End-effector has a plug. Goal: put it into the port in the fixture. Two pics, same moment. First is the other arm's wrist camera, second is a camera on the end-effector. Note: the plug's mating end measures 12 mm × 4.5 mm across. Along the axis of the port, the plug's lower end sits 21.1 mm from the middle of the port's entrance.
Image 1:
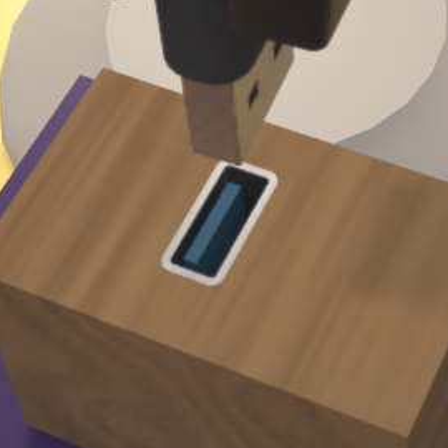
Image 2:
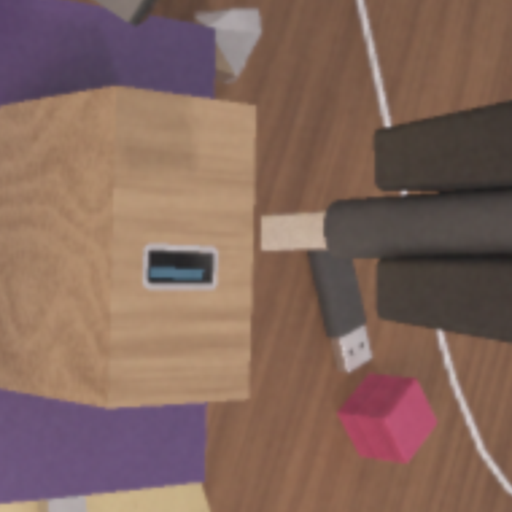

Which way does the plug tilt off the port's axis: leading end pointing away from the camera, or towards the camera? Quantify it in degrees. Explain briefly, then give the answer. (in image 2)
If it were straight, the plug would be seen about 45° from end-on
It's seen about 46° from end-on
Its rear end leans 46 - 45 = 1° away from the camera, so its leading end points towards the camera
Answer: 1° towards
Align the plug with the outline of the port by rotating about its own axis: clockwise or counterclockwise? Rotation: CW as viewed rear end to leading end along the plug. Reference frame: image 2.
Clockwise
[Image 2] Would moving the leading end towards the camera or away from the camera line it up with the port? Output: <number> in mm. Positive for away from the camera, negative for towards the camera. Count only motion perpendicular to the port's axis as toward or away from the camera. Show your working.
Image 2: leading end at x=292, y=232, port at x=181, y=267
Image 1: leading end at x=243, y=105, port at x=220, y=220
Let g be the gap along the axis, d the offset away from image 2's camera, and s the offset downward in image 2
s ≈ -4.8 mm
In image 2 it looks 14.4 mm out along the axis: 0.64 g + 0.77 d + 0.02 s = 14.4
In image 1 it looks 9.1 mm out along the axis: 0.57 g - 0.69 d + 0.44 s = 9.1
Solving: g = 21.2 mm, d = 1.2 mm
Answer: -1.2
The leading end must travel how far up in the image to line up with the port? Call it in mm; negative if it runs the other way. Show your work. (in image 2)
Leading end at x=292, y=232, port at x=181, y=267
Gap along the axis ≈ 21.1 mm
Pushed straight in, it lands at x=188, y=233
Its miss has a component of 33.5 px up in the image
Scale that way ≈ 6.99 px/mm
Offset = 33.5 / 6.99 = 4.8 mm
Answer: -4.8
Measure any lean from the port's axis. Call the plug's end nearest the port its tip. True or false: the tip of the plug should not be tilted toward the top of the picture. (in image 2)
False
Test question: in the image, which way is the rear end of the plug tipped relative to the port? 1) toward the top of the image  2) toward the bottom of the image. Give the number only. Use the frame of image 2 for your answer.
1
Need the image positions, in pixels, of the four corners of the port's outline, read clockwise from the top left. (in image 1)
x=226, y=164, x=271, y=179, x=214, y=279, x=168, y=262
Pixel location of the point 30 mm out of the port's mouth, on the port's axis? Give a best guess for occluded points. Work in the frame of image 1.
x=187, y=7
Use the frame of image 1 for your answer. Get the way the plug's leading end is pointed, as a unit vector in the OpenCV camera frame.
[0.02, 0.60, 0.80]
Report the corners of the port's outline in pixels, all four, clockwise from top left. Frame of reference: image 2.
x=147, y=249, x=213, y=251, x=213, y=284, x=146, y=283
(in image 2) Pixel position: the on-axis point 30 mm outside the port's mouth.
x=335, y=270
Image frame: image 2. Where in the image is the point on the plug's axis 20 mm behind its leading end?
x=412, y=226
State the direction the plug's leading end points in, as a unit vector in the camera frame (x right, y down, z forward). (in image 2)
[-0.62, 0.04, 0.78]
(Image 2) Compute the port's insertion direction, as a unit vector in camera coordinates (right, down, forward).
[-0.61, 0.01, 0.79]
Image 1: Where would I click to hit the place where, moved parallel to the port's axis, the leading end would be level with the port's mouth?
x=261, y=246
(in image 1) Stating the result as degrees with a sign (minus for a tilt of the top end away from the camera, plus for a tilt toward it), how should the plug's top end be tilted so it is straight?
-2°
